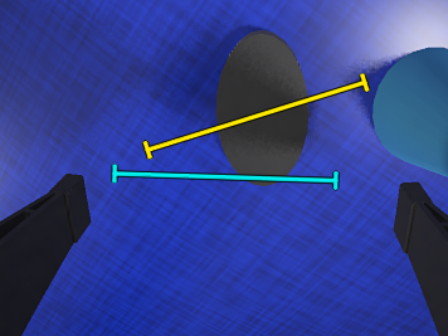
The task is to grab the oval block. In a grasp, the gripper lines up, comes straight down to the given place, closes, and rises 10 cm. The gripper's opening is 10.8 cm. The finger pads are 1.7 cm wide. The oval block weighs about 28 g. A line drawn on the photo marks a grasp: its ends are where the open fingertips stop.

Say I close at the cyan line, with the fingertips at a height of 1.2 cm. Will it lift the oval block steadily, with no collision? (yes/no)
no
